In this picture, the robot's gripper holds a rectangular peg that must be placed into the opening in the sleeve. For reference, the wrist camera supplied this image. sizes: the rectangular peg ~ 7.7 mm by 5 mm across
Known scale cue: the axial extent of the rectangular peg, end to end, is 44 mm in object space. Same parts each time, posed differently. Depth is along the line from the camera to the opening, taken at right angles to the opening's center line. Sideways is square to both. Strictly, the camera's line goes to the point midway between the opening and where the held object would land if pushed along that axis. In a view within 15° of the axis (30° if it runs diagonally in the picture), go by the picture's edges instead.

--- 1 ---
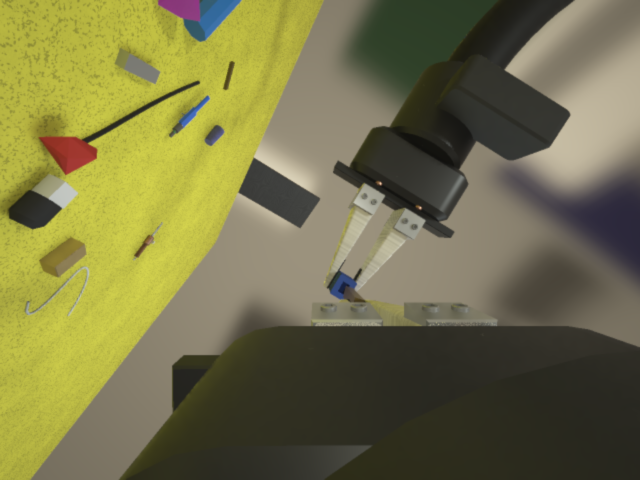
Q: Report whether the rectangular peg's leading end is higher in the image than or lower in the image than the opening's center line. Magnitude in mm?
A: Lower, 0.8 mm
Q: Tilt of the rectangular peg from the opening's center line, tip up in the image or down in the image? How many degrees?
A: Down, 3°
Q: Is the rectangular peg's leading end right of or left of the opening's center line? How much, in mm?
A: Right, 1.9 mm
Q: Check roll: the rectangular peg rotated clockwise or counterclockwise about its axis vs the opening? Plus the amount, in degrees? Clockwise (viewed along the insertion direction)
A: Counterclockwise, 15°
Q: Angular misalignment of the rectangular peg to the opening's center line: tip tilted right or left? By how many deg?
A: Right, 1°

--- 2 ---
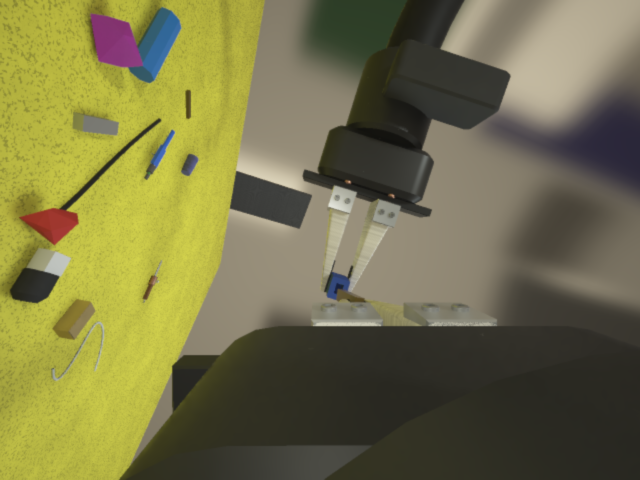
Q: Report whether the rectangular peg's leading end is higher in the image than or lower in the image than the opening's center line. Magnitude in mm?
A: Lower, 0.1 mm
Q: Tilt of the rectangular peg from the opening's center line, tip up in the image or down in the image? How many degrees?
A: Down, 6°
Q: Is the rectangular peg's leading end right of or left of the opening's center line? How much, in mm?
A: 0.0 mm
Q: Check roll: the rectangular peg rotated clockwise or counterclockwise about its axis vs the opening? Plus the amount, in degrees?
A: Counterclockwise, 8°
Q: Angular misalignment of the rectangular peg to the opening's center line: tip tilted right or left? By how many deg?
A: Left, 7°

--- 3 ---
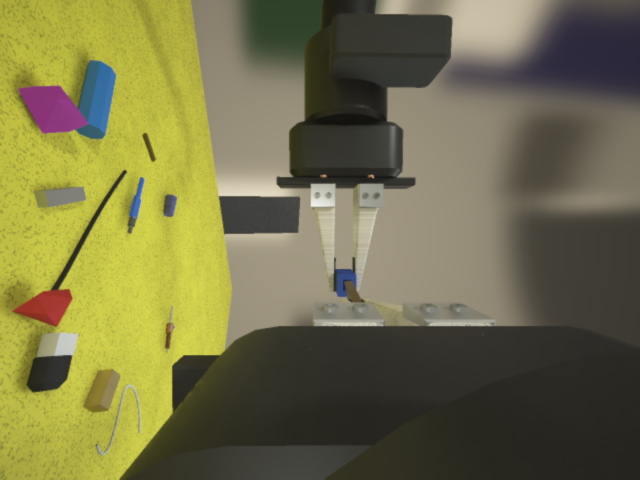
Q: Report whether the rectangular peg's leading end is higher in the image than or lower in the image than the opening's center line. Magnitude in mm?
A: Higher, 1.3 mm
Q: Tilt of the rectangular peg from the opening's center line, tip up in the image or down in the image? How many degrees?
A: Up, 3°
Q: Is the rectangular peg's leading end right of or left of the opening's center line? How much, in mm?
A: Right, 0.1 mm
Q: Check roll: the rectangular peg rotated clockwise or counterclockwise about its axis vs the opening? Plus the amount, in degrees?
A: Counterclockwise, 6°
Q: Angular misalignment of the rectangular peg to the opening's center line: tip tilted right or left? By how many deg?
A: Right, 1°

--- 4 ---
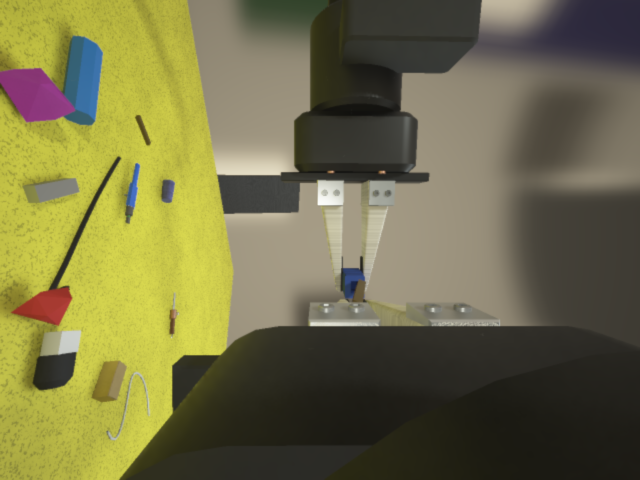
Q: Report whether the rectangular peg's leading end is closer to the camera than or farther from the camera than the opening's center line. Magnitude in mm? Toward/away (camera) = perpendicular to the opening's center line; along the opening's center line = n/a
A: Closer, 0.8 mm
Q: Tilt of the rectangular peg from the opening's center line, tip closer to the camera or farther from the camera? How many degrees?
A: Farther, 6°
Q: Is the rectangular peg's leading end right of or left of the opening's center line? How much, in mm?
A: Right, 4.0 mm
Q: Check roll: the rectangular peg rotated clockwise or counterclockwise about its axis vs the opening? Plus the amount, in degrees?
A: Clockwise, 18°
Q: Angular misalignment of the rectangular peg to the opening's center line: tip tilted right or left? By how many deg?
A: Right, 11°

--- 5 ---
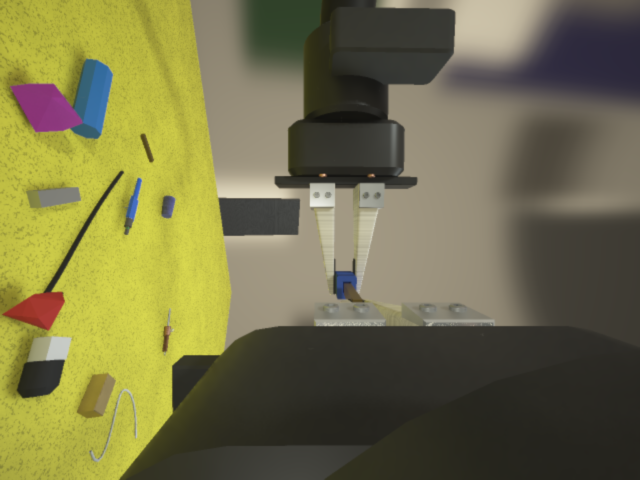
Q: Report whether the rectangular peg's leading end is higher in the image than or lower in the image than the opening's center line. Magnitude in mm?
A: 0.0 mm
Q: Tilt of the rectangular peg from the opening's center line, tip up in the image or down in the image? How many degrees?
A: 0°
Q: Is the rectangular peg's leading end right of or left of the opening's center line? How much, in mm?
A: 0.0 mm
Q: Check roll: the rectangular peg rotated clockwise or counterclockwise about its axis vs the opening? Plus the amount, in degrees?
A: 0°
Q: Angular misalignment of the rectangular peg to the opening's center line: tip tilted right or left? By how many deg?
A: 0°

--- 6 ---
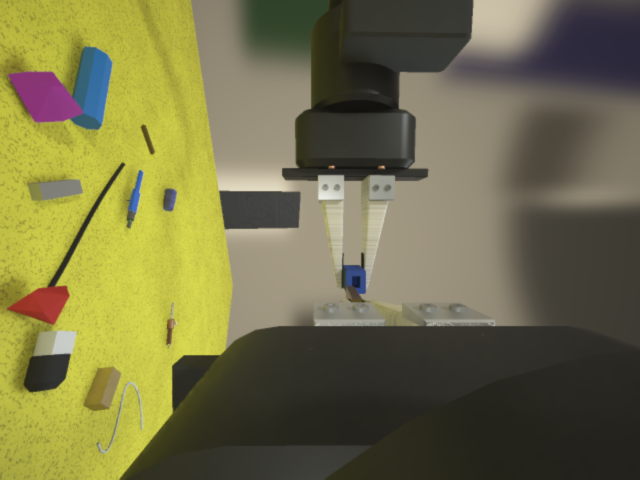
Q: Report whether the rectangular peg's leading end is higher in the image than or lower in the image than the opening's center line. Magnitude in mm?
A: Lower, 5.8 mm
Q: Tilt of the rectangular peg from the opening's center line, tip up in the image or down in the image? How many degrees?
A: Down, 4°
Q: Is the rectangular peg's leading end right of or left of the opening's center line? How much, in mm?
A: Left, 4.6 mm
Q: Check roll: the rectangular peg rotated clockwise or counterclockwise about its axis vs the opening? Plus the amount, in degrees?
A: 0°
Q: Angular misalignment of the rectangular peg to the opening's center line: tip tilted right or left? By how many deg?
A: Right, 2°
